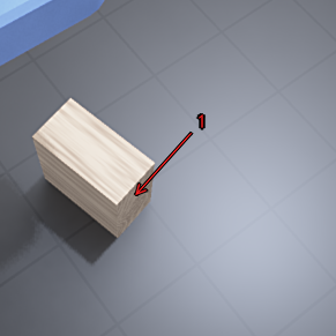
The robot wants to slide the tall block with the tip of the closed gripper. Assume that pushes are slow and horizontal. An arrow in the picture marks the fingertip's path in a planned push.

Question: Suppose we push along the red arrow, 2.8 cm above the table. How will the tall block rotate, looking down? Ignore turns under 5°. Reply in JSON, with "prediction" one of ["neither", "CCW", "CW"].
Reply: {"prediction": "CW"}
